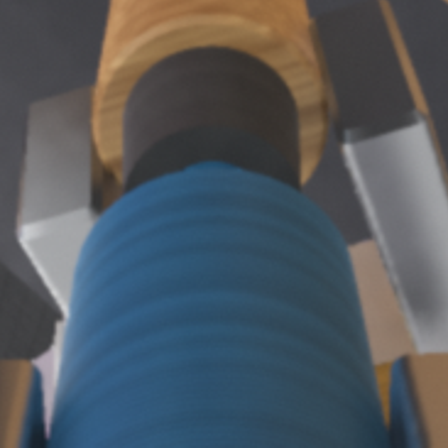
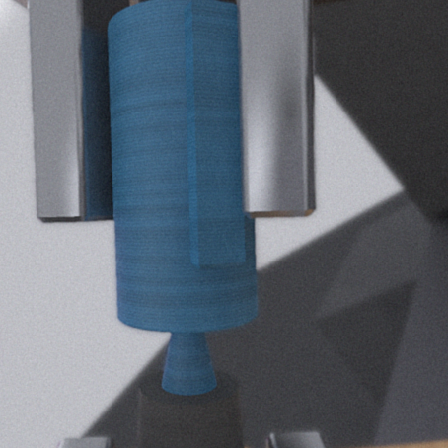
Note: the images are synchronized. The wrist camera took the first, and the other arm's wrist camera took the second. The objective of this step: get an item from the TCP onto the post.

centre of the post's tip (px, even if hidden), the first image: (213,270)
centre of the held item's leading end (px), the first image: (214,288)
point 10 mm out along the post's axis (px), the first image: (216,374)
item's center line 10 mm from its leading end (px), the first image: (216,397)
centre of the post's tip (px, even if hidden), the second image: (187,328)
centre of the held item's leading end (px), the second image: (187,315)
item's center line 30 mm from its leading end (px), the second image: (181,98)
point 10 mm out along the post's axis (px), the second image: (185,256)
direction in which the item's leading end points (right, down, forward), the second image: [0.03, 1.00, 0.03]
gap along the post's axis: 2 mm
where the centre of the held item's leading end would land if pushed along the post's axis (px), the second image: (187,328)
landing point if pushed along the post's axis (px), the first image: (213,270)

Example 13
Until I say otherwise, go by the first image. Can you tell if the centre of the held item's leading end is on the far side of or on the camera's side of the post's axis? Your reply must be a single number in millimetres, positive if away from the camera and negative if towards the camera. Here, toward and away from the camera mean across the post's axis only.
0
